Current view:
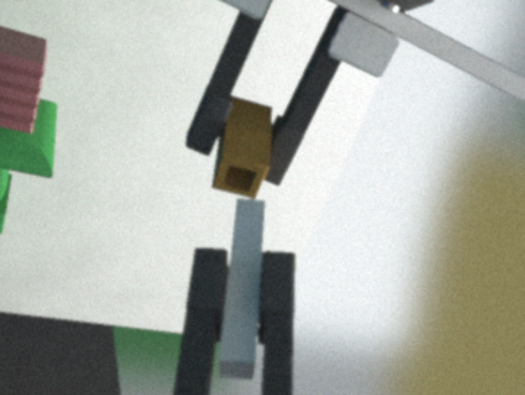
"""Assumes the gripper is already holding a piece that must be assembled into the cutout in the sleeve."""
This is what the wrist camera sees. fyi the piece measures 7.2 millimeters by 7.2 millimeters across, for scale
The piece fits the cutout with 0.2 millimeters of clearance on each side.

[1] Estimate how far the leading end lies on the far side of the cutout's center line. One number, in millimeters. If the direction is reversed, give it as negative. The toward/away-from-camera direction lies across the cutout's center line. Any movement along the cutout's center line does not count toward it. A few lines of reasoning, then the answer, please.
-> Leading end at [250, 208], cutout at [239, 178]
Gap along the axis ≈ 12.0 mm
Pushed straight in, it lands at [253, 176]
Its miss has a component of 3.5 px toward the camera
Scale that way ≈ 2.8 px/mm
Offset = 3.5 / 2.8 = 1.2 mm
Answer: -1.2
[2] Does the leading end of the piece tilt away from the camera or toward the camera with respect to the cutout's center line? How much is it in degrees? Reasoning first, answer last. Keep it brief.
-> If it were straight, the piece would be seen about 45° from end-on
It's seen about 45° from end-on
Its tail end leans 45 - 45 = 0°
Answer: 0°
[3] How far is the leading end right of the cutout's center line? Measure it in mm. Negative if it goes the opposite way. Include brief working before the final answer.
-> Leading end at [250, 208], cutout at [239, 178]
Gap along the axis ≈ 12.0 mm
Pushed straight in, it lands at [253, 176]
Its miss has a component of 13.5 px right
Scale that way ≈ 3.77 px/mm
Offset = 13.5 / 3.77 = 3.6 mm
Answer: 3.6
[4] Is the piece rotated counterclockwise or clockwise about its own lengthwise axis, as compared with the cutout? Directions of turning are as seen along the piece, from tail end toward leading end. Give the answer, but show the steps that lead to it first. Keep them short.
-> Across its leading end, its midline runs from [236, 207] to [264, 209]
Matched to the cutout, that would run from [236, 205] to [264, 212]
So it's rolled about 13° counterclockwise
Answer: counterclockwise
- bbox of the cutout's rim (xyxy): [221, 164, 257, 192]
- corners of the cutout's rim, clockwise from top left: [229, 164], [257, 172], [249, 192], [221, 185]
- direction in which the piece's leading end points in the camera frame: [0.05, -0.76, 0.65]
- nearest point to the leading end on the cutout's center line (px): [236, 210]
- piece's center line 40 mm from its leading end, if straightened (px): [239, 343]
